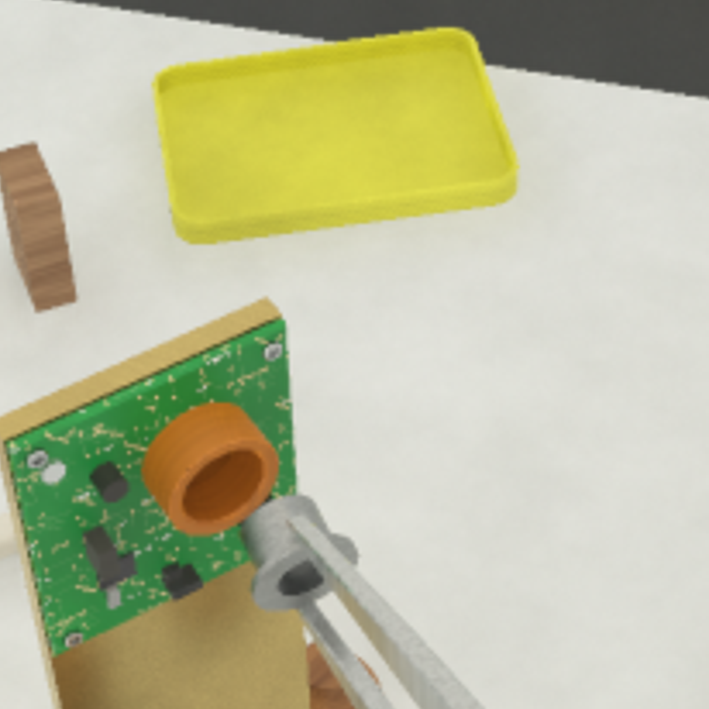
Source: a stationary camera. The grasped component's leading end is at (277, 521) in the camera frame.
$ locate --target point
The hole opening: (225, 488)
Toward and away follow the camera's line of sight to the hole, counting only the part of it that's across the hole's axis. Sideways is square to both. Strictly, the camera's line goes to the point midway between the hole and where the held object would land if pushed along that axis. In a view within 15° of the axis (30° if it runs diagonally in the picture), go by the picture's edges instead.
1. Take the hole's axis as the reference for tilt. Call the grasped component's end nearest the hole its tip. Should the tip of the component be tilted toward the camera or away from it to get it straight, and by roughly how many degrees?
Away from the camera, 5.2°
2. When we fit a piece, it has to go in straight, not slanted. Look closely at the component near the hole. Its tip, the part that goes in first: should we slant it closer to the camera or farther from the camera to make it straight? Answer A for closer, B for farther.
B
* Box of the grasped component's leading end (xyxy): [239, 494, 315, 547]
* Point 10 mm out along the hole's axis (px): (245, 514)
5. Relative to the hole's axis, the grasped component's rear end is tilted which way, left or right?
Left
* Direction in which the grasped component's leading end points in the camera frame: [-0.35, -0.71, 0.61]
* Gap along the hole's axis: 14.6 mm
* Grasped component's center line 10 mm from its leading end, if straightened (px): (299, 547)
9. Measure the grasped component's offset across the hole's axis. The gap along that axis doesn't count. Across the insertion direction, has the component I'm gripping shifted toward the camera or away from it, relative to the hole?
It has shifted away from the camera.
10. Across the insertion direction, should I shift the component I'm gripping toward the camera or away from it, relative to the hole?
I should shift it toward the camera.
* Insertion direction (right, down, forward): [-0.45, -0.57, 0.68]
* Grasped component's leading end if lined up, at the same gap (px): (255, 526)
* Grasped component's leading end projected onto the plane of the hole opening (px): (248, 483)
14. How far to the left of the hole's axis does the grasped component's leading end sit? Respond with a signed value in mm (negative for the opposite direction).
-5.3
